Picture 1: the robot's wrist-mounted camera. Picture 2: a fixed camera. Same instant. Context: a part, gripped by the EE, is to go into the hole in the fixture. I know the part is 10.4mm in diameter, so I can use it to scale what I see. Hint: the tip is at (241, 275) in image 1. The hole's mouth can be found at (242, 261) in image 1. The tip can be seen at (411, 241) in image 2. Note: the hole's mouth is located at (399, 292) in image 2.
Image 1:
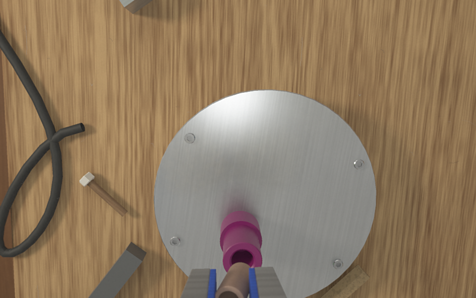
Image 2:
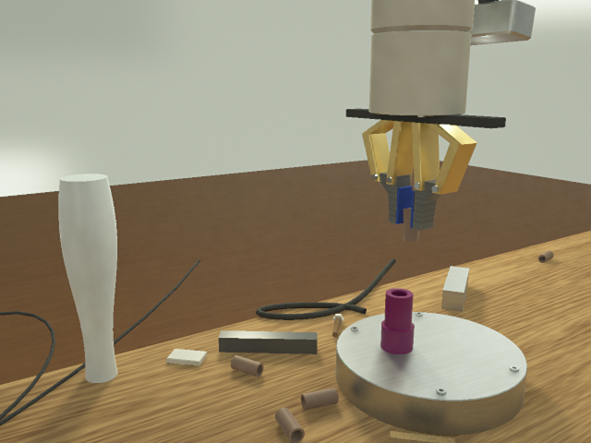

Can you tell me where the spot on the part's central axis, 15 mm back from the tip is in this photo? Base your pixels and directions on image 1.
(233, 291)
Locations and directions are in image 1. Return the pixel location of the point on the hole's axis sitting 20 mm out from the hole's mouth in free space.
(244, 282)
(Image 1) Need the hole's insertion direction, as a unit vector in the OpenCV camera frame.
[-0.03, -0.15, 0.99]
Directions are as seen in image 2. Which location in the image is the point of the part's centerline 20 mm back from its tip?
(410, 212)
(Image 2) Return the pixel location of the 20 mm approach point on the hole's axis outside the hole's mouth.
(400, 266)
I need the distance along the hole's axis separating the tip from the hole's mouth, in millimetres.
36.0 mm
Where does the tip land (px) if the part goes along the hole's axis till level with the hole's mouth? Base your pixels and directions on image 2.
(408, 288)
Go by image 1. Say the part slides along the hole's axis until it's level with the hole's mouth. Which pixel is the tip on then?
(238, 239)
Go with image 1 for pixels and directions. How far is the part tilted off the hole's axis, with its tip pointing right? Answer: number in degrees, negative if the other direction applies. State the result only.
11
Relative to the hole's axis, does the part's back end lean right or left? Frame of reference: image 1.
left
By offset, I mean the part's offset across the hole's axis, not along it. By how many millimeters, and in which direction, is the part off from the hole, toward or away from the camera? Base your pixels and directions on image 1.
11.6 mm toward the camera
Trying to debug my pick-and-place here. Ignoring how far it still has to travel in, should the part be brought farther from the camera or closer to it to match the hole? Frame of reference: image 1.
Farther
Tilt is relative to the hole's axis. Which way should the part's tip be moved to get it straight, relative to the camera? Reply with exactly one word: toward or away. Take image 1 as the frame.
toward
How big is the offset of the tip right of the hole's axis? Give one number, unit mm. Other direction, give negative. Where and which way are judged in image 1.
-1.1
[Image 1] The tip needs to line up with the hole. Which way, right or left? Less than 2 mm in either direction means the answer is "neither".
neither
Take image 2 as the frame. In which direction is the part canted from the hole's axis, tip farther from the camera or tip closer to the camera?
closer
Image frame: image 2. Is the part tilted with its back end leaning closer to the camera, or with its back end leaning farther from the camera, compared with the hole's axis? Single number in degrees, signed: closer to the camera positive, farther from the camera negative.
-13
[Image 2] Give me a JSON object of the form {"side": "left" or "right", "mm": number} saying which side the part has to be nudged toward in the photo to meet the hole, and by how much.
{"side": "left", "mm": 6.3}
